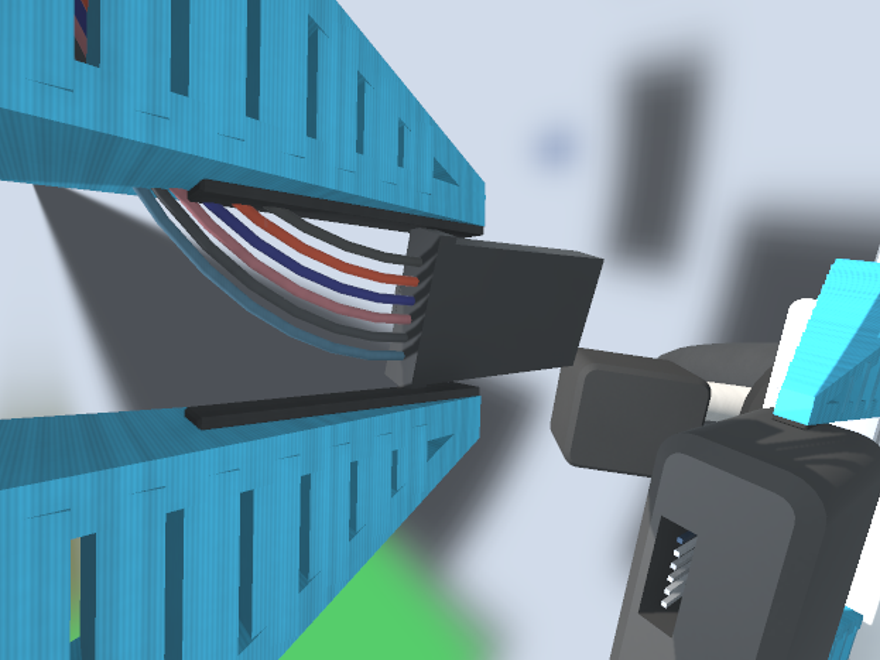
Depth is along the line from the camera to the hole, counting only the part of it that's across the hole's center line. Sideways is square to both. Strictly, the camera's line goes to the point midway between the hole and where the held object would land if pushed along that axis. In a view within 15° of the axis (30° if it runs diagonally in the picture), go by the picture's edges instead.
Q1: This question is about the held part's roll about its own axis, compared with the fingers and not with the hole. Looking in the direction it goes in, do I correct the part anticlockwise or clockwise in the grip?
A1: anticlockwise

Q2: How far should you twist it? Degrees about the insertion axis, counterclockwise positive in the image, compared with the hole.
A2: +7

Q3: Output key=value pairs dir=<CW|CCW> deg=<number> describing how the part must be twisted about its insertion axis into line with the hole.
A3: dir=CCW deg=7

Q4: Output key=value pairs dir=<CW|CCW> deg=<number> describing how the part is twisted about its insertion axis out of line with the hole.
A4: dir=CW deg=7

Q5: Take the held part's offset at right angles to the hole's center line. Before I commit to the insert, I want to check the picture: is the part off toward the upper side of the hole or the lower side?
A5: It's off toward the upper side in the picture.

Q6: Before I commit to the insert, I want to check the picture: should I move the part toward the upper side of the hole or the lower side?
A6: Move it toward the lower side in the picture.
